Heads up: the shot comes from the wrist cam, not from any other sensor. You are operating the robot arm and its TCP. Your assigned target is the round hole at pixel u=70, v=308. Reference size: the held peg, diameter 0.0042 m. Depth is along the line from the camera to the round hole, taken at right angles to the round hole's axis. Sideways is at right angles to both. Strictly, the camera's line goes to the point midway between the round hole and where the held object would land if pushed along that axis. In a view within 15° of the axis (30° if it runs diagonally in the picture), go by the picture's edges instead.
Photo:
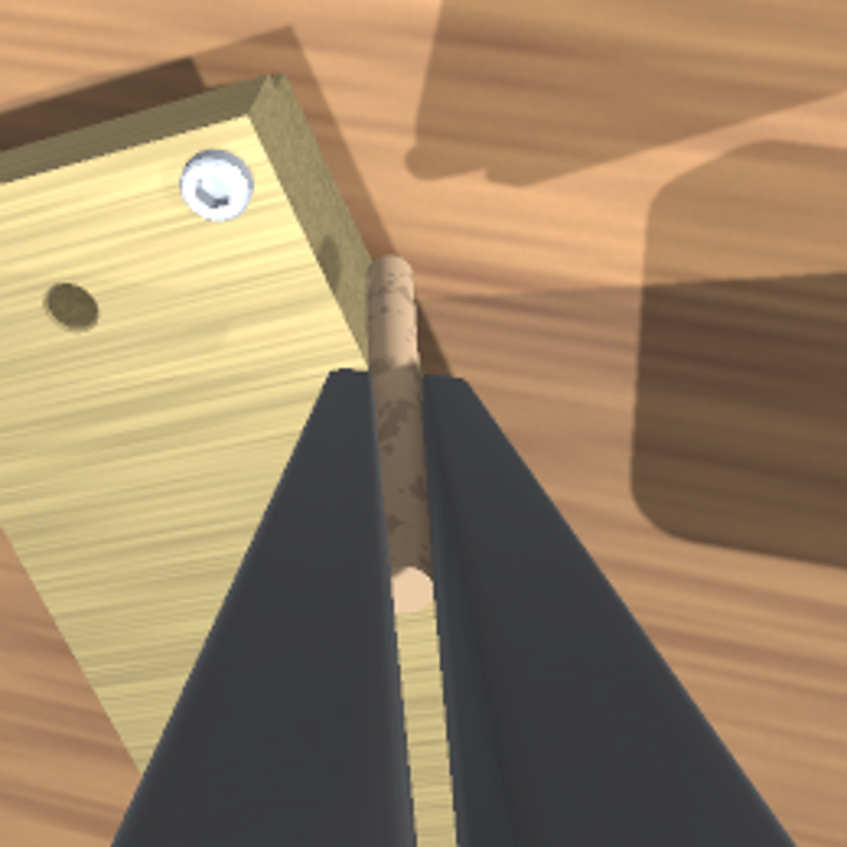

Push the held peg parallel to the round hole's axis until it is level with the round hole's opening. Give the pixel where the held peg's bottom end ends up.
(392, 265)

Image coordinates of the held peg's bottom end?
(389, 275)

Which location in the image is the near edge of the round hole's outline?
(78, 289)

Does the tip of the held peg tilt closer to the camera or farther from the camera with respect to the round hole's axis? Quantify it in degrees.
Farther, 5 degrees

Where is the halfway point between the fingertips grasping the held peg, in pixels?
(394, 400)

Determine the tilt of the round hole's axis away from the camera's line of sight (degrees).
42 degrees

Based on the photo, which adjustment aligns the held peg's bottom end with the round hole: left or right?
Left

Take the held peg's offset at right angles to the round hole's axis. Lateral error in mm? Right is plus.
26 mm

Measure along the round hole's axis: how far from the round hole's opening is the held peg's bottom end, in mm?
2 mm

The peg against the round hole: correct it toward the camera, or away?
away

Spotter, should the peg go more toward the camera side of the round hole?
No
